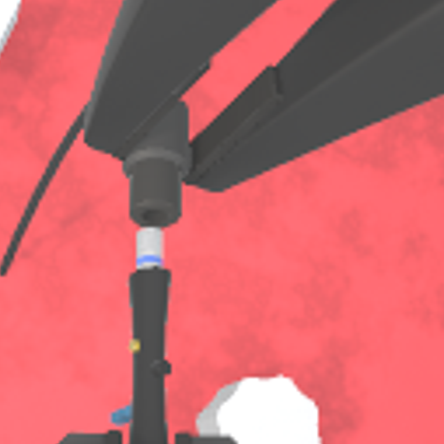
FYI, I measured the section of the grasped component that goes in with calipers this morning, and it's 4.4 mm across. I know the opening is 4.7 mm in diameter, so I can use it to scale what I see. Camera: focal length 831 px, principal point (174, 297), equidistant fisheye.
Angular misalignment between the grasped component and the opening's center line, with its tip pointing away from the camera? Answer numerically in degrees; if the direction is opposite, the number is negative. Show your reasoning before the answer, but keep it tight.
If it were straight, the grasped component would be seen about 59° from end-on
It's seen about 62° from end-on
Its rear end leans 62 - 59 = 3° farther from the camera, so its tip points closer to the camera
Answer: -3
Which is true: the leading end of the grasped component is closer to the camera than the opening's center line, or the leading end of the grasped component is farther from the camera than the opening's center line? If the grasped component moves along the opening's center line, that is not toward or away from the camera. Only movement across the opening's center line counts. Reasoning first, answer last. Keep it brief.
Tip at (150, 233), opening at (154, 216)
Gap along the axis ≈ 4.8 mm
Pushed straight in, it lands at (150, 209)
Its miss has a component of 7.2 px closer to the camera
Scale that way ≈ 3.1 px/mm
Offset = 7.2 / 3.1 = 2.3 mm
Answer: Closer
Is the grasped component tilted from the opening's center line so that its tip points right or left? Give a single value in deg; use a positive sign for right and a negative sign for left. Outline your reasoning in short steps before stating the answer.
Tip at (150, 233)
30 mm back along its center line: (148, 407)
If it were straight, that would be at (146, 404)
The difference has a component of 2.3 px right
At about 6.57 px/mm, that's 2.3 / 6.57 = 0.4 mm
Its rear end leans asin(0.4 / 30) = 1° that way, so its tip points left
Answer: -1
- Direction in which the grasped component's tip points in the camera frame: [0.00, -0.91, 0.41]
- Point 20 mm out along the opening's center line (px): (152, 322)
